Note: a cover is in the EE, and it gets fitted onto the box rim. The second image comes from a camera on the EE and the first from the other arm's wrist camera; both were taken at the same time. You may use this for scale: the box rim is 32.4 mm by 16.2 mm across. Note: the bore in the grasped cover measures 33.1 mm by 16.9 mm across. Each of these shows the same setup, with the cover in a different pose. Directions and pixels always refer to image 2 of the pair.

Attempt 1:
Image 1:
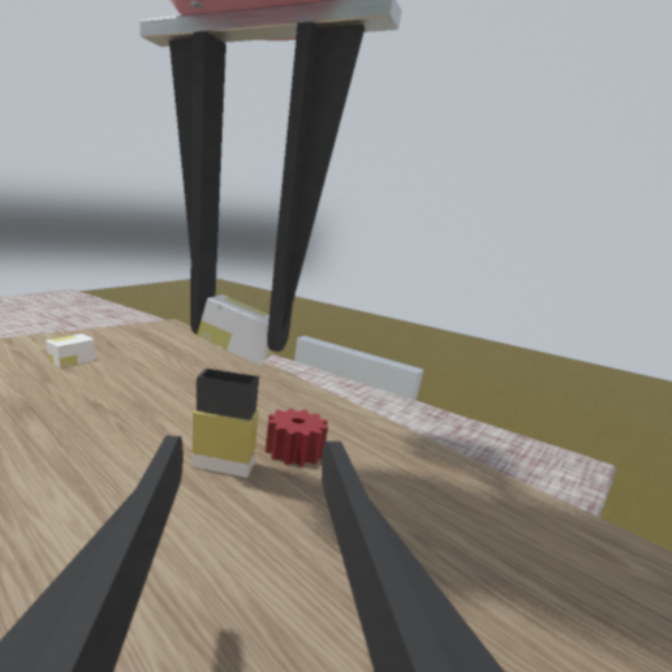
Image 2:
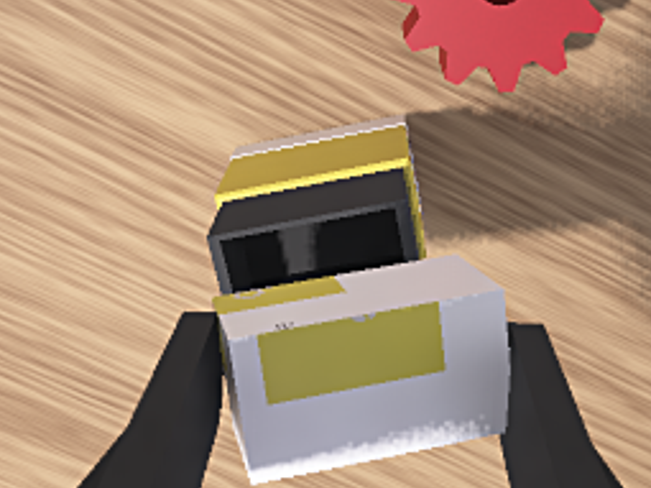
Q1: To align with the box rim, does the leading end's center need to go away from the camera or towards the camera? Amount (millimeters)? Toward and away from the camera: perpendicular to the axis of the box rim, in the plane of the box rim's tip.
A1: towards, 4 mm

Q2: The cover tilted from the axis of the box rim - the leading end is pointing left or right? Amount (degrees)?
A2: left, 13°

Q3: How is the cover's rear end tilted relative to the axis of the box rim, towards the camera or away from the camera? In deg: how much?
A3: towards, 7°

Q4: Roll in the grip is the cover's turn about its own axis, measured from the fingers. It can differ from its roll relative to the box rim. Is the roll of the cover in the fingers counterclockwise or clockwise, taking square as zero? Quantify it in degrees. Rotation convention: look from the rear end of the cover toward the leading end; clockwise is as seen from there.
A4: counterclockwise, 9°

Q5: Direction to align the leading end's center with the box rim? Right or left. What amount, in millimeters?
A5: left, 6 mm

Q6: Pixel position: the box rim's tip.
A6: (315, 266)

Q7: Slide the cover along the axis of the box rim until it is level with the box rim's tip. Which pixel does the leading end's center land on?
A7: (346, 294)

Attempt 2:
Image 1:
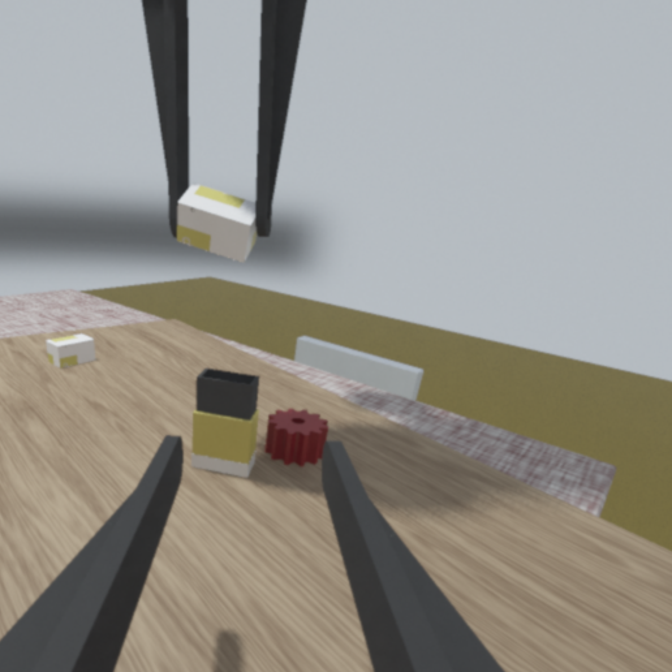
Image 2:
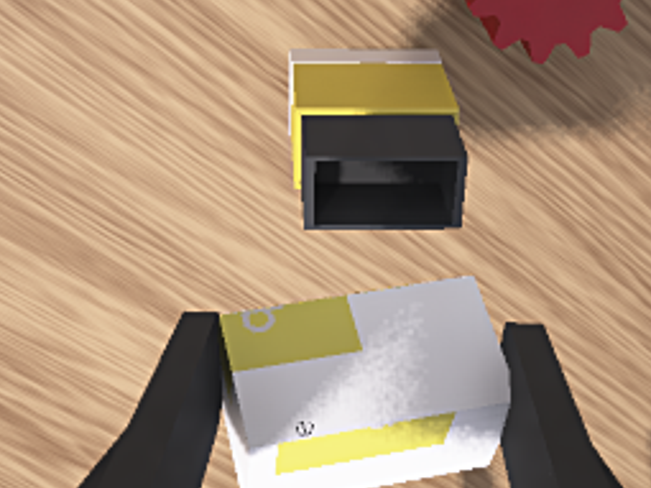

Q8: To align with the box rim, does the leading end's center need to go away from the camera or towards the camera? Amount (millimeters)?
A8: away, 14 mm

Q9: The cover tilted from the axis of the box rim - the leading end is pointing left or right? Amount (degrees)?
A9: left, 7°

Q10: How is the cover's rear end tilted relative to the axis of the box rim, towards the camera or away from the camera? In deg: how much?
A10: away, 27°

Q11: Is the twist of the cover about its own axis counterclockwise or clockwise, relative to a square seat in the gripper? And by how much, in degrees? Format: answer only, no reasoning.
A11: clockwise, 6°

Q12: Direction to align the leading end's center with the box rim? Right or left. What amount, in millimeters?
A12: right, 11 mm

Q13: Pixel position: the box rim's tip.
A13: (385, 193)

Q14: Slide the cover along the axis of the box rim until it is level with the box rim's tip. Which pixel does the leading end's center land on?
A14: (319, 140)

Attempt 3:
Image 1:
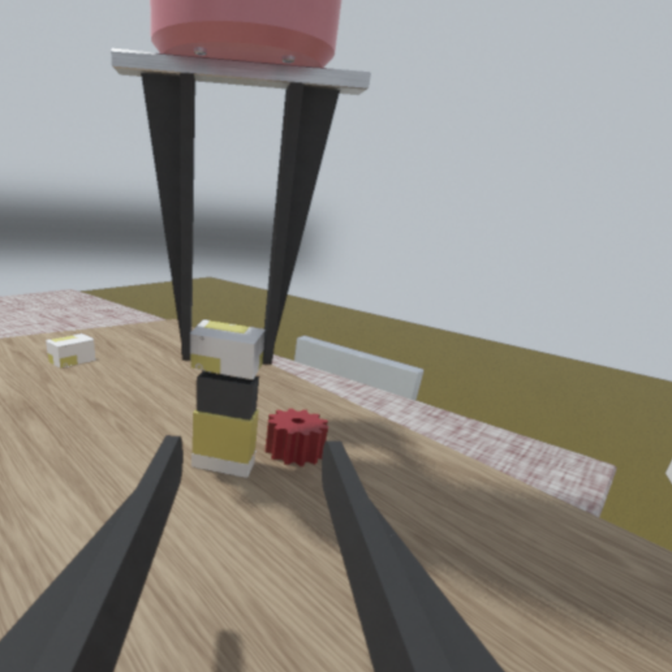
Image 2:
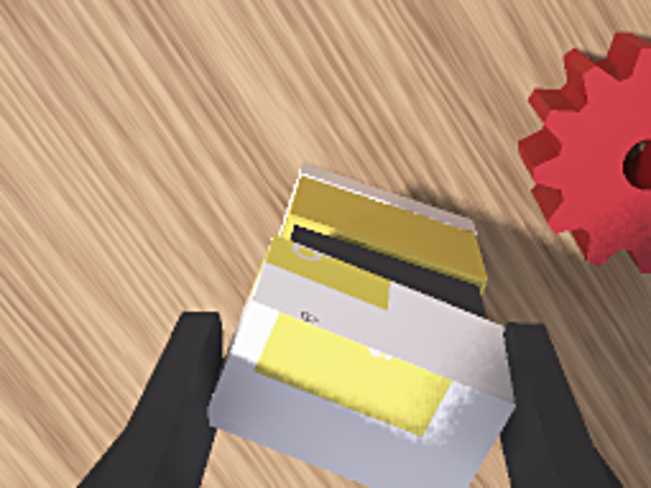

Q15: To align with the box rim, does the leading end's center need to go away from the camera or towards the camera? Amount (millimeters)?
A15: away, 3 mm

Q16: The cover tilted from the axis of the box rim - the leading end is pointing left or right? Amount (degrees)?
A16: right, 3°

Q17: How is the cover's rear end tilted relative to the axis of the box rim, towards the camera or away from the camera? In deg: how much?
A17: away, 8°

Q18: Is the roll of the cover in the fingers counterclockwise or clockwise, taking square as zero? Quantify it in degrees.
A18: clockwise, 21°

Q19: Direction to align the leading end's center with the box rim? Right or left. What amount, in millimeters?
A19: right, 1 mm

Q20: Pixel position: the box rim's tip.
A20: (370, 345)

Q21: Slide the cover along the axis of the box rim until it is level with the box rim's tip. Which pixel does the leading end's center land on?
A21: (366, 324)

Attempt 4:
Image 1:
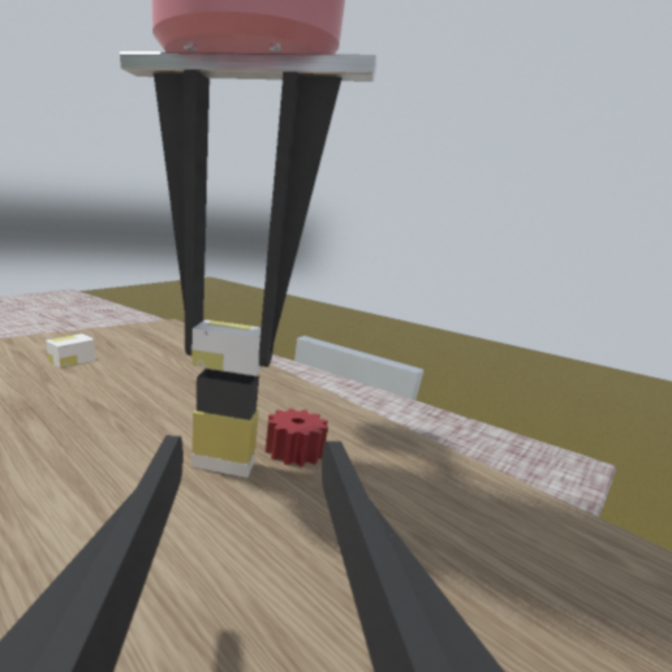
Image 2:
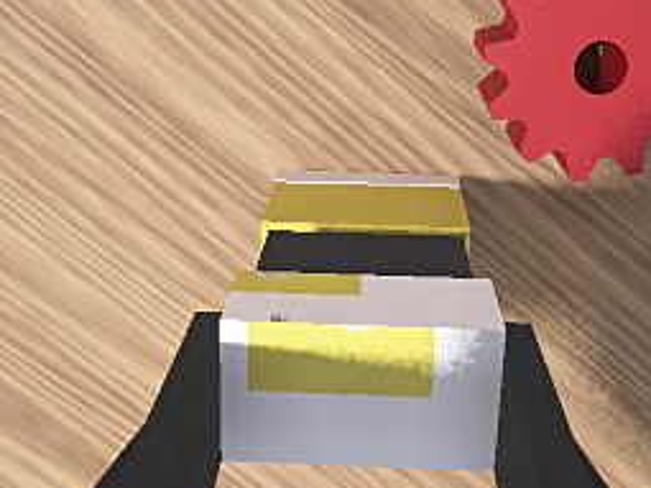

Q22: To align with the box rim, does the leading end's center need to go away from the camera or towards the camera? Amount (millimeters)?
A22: 0 mm

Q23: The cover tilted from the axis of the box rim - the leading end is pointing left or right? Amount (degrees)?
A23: 0°

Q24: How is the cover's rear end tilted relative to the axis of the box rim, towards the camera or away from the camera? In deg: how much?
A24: 0°

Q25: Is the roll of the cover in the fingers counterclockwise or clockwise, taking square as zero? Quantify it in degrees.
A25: 0°

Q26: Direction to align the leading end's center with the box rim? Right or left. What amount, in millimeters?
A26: 0 mm

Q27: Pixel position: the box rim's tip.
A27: (362, 323)

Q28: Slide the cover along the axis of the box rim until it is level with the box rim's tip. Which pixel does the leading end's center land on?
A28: (362, 323)

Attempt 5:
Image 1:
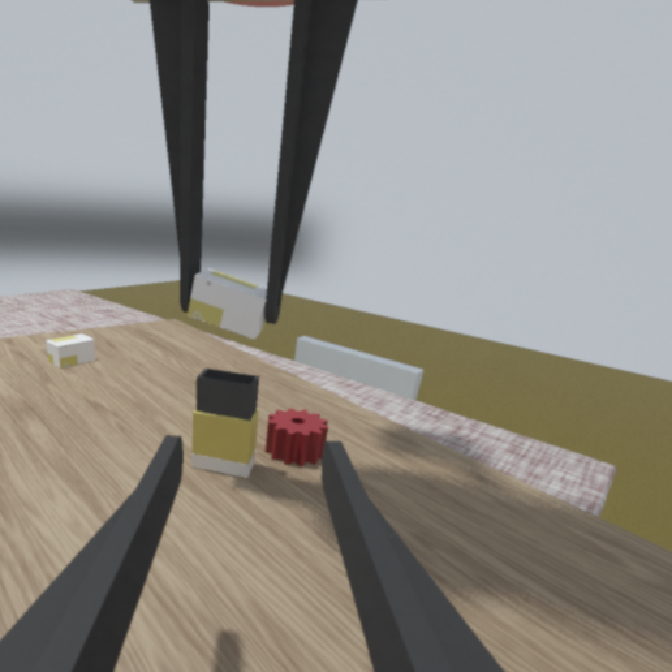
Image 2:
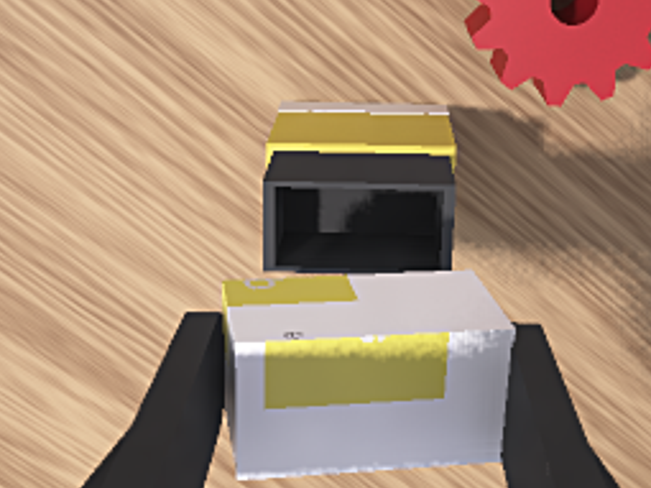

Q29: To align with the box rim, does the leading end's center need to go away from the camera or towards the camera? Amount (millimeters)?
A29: towards, 6 mm

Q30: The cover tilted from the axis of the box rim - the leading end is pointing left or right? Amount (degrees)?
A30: left, 12°

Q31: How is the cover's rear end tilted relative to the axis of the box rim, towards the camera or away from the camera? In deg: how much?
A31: away, 2°

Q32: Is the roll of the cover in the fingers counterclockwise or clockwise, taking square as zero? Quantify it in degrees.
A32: 0°

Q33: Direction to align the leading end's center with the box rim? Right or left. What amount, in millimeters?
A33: right, 1 mm

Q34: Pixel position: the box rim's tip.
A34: (358, 229)

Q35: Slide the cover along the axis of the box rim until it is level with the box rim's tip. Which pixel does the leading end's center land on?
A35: (351, 264)

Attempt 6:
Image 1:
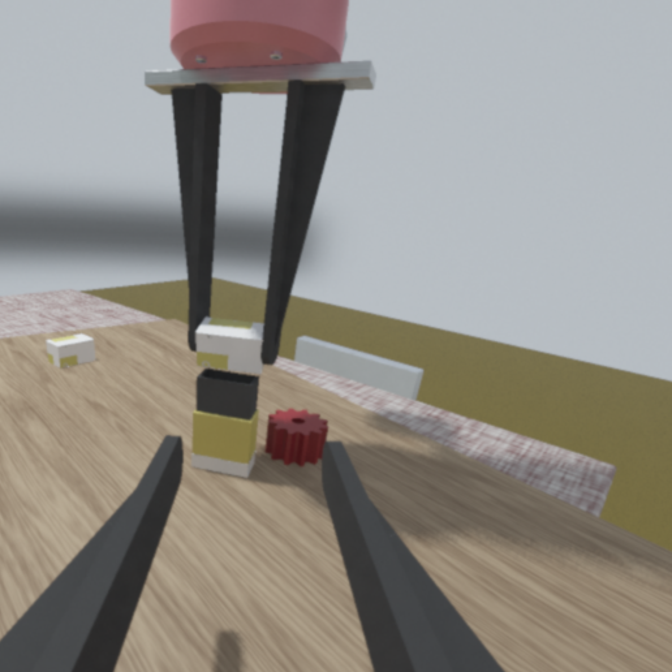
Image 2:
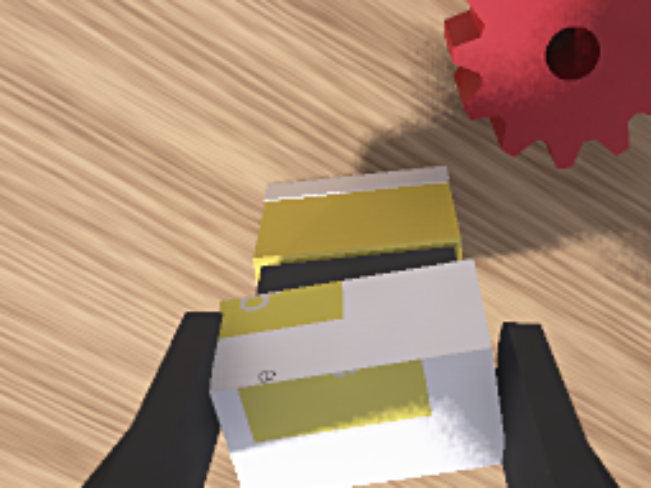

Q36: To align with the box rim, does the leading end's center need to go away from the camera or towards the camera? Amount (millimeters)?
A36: away, 7 mm

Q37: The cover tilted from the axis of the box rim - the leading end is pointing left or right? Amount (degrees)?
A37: left, 2°

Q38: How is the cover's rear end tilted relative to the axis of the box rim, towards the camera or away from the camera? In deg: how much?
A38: away, 10°

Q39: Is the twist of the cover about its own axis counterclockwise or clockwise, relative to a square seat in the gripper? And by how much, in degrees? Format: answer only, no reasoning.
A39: counterclockwise, 12°

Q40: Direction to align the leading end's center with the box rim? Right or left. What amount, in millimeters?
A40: right, 1 mm

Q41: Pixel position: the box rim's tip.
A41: (362, 357)

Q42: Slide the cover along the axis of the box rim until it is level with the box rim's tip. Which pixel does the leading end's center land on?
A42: (357, 316)
